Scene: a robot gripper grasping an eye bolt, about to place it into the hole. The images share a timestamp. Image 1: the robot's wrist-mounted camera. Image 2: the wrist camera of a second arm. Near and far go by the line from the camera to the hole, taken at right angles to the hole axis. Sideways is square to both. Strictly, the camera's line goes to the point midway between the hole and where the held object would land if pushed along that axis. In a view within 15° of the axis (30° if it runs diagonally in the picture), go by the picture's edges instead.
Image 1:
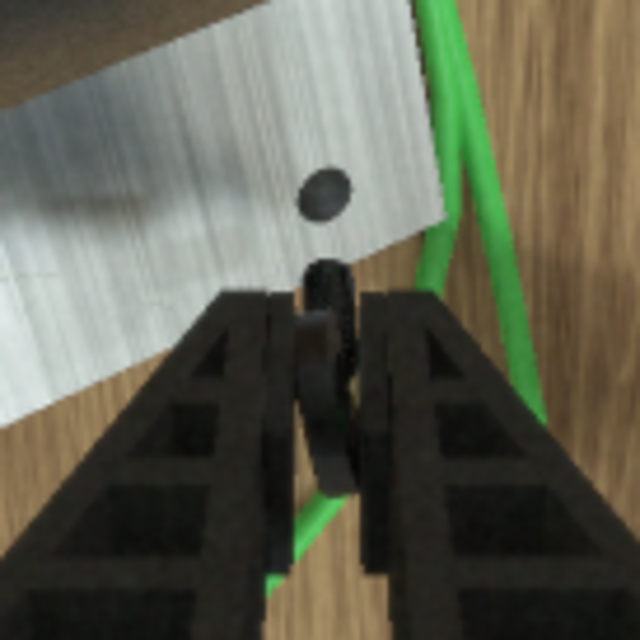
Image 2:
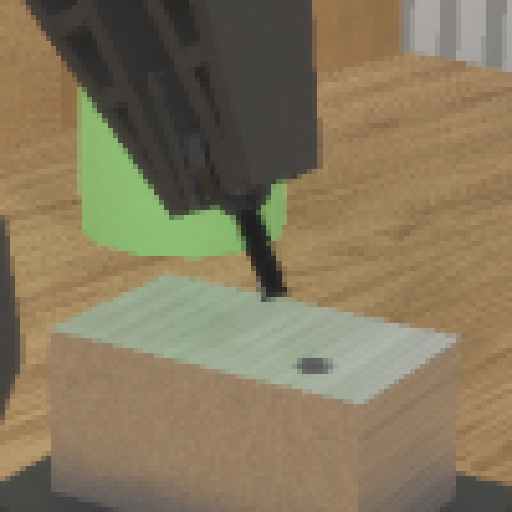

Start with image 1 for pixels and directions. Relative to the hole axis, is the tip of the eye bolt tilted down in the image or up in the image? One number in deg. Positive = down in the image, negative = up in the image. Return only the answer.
-21
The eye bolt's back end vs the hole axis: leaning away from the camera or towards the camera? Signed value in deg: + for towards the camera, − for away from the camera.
19
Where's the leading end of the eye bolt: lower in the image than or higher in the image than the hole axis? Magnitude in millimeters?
5.6 mm lower
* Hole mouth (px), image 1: (324, 195)
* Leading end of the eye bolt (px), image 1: (327, 279)
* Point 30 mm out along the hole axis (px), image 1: (492, 344)
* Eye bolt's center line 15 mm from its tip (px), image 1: (328, 369)
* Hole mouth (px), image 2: (314, 366)
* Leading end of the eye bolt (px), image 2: (276, 298)
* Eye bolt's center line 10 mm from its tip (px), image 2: (253, 230)
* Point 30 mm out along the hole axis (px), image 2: (320, 159)
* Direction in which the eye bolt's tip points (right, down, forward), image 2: [0.33, 0.94, -0.05]
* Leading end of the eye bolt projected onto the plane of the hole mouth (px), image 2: (275, 362)
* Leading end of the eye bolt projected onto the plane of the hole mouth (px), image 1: (281, 234)
